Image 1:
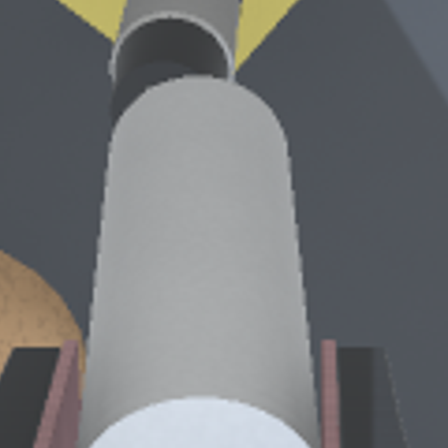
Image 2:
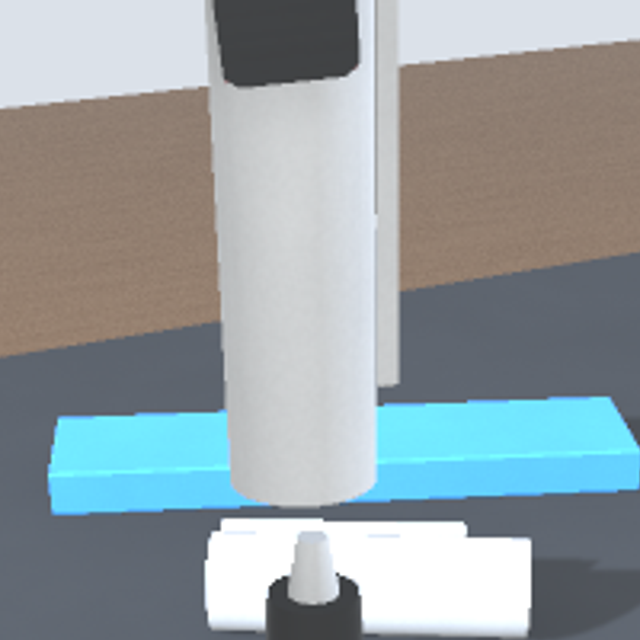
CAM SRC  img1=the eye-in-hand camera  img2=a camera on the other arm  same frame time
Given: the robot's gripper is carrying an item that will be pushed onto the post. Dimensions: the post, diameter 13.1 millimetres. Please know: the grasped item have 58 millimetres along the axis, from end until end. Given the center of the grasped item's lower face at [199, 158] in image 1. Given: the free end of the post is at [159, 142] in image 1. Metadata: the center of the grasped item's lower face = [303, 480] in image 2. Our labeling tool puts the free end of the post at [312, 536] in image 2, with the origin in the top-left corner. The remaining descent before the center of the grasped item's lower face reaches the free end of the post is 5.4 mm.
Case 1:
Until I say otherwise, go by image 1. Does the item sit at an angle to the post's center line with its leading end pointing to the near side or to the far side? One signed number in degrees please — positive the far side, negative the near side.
1

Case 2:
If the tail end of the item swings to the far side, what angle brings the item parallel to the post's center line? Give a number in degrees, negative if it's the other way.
1
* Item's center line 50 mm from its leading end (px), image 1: [199, 440]
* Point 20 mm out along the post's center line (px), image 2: [309, 379]

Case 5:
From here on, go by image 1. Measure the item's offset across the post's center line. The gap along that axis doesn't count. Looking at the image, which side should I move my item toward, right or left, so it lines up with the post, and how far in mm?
Left, 4.2 mm
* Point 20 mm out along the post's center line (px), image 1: [144, 231]

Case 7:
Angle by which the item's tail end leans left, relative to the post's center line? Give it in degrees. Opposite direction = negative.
-3

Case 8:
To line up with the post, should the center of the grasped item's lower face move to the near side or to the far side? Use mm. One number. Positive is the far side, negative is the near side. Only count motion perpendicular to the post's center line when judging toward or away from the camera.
1.4

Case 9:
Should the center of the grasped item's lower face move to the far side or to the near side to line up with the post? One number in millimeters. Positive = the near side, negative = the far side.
-1.4
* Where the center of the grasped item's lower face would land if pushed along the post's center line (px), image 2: [304, 521]
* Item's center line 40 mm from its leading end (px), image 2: [293, 137]
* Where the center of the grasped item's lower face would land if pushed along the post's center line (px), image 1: [201, 136]
